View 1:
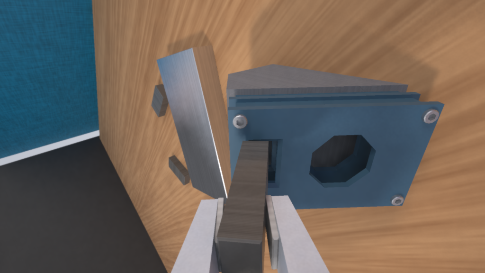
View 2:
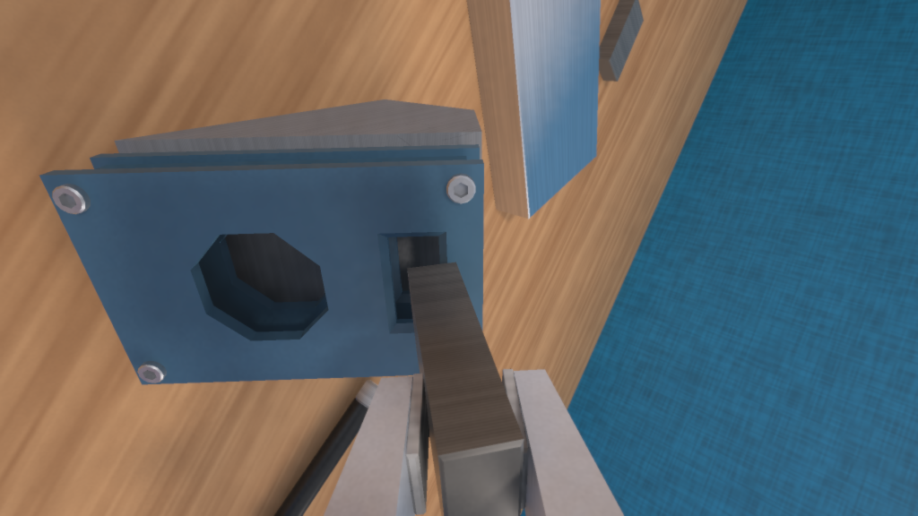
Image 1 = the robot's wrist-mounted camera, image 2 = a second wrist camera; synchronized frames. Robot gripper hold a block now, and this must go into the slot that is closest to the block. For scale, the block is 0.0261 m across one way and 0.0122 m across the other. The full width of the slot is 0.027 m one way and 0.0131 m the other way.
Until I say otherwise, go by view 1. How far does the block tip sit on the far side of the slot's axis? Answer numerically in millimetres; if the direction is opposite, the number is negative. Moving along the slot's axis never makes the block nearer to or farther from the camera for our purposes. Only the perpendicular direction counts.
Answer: -5.0
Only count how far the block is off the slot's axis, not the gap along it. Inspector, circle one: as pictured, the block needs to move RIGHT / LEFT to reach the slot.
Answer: Right
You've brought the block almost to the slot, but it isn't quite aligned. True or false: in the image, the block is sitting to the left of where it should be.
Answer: True
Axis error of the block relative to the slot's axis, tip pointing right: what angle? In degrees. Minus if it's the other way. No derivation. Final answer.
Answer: 9
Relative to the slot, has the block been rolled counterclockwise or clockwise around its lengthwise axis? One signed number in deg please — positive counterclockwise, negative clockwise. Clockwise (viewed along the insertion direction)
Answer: 1
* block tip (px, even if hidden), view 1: [256, 163]
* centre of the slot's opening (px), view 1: [264, 165]
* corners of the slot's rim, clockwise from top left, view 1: [252, 143], [278, 142], [275, 185], [252, 185]
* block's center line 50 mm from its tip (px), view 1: [242, 256]
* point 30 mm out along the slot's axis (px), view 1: [273, 208]
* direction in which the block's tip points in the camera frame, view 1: [0.13, -0.46, 0.88]
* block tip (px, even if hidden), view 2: [435, 307]
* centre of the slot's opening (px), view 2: [415, 285]
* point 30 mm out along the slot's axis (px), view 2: [406, 363]
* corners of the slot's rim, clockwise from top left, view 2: [386, 240], [438, 239], [442, 326], [395, 327]
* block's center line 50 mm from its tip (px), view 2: [477, 481]
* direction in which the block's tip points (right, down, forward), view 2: [-0.19, -0.46, 0.87]
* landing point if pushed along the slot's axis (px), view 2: [435, 298]
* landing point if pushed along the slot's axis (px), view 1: [255, 158]
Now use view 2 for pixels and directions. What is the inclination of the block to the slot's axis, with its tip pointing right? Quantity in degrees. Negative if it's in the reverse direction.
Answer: -9
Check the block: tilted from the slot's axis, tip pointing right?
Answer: no
